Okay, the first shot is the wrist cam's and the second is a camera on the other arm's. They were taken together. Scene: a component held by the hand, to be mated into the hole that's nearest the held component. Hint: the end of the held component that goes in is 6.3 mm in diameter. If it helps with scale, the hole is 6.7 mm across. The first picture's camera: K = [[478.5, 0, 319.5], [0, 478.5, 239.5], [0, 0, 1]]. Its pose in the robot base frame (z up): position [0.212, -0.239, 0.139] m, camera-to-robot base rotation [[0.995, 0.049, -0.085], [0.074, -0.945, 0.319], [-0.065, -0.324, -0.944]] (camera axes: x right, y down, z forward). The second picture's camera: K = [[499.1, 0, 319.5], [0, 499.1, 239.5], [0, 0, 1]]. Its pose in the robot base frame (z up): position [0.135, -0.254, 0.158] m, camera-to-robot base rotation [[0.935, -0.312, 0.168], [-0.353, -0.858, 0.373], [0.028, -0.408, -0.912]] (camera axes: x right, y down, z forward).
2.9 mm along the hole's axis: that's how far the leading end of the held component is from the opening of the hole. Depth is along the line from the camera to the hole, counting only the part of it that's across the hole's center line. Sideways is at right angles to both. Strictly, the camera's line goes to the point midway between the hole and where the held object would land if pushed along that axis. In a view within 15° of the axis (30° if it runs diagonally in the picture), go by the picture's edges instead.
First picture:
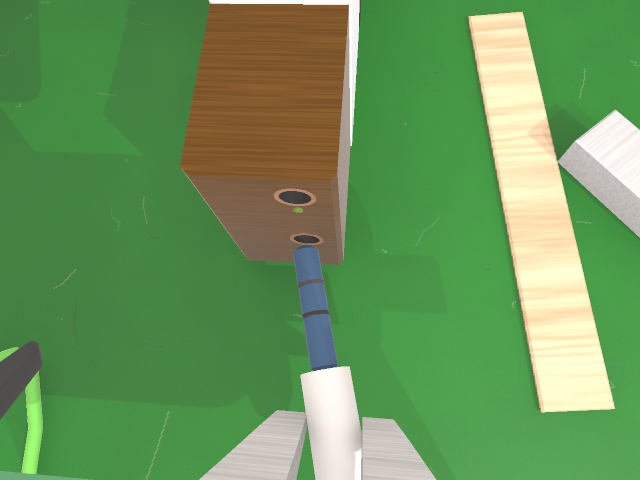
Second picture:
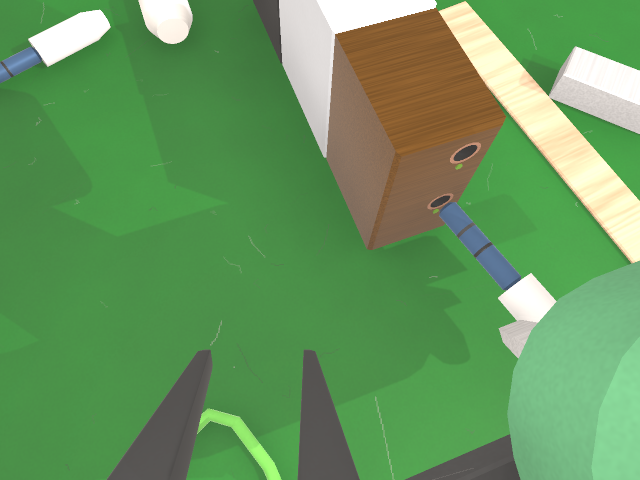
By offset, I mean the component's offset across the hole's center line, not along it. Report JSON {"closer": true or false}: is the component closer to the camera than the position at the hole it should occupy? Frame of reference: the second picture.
{"closer": true}
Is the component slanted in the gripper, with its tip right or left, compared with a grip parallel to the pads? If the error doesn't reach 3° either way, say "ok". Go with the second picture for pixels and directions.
Left
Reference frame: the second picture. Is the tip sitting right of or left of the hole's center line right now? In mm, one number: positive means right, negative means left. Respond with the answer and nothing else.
0.6
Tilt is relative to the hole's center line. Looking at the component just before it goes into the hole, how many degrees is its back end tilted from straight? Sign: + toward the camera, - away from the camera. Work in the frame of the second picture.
-6°
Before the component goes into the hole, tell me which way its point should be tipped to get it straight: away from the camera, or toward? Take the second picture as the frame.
Away
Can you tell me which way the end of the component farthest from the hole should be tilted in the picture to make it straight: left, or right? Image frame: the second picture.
Left
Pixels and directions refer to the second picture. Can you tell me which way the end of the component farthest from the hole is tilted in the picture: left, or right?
Right
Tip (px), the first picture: (304, 248)
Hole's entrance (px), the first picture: (306, 239)
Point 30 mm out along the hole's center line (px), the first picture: (296, 360)
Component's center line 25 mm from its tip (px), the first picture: (321, 349)
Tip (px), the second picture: (445, 207)
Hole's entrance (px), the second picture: (440, 201)
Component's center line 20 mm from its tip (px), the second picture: (490, 258)
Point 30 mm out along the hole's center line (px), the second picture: (487, 289)
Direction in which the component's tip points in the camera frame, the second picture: [-0.56, -0.76, 0.32]
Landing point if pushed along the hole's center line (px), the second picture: (441, 199)
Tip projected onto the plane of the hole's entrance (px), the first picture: (305, 237)
